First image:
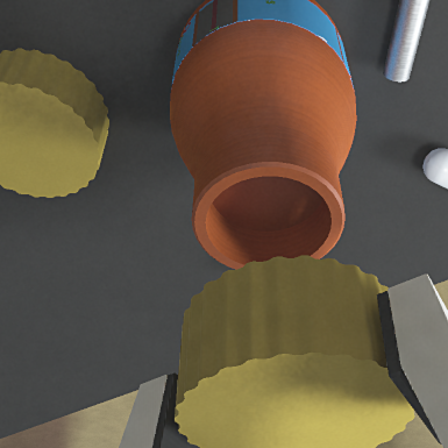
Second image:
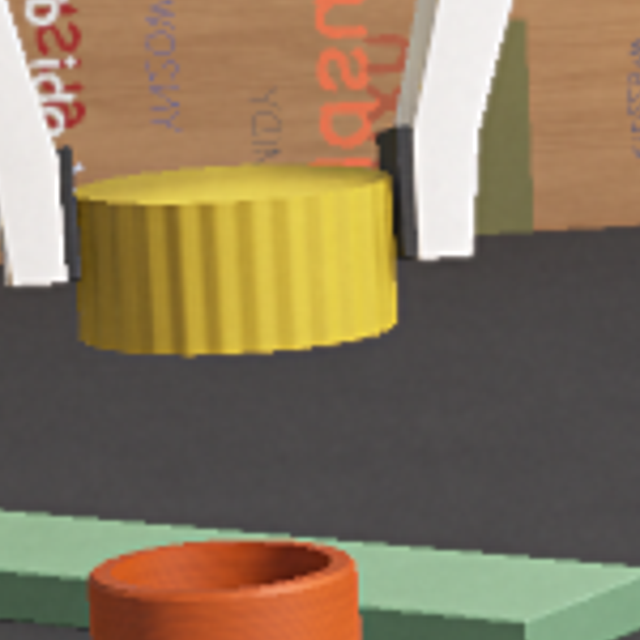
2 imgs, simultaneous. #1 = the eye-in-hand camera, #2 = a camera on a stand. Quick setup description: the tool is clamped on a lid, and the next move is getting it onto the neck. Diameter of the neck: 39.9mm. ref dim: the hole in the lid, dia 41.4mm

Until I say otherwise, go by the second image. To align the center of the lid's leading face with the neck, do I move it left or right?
Left

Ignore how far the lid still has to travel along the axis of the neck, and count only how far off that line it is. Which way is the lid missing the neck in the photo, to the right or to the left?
It's missing it to the right.
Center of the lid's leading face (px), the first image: (291, 328)
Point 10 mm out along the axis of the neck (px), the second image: (217, 499)

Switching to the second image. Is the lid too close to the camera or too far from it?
Too far

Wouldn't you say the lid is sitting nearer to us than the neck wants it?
No
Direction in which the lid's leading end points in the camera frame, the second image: [0.05, 0.97, 0.23]
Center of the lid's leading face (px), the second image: (238, 329)
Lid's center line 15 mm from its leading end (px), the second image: (232, 226)
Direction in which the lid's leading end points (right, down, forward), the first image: [-0.07, -0.77, 0.64]
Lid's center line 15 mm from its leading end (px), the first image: (295, 390)
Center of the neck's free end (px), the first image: (269, 226)
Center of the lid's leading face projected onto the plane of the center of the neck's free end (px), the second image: (251, 563)
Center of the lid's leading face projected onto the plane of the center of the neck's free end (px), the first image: (283, 218)
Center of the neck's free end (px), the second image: (221, 565)
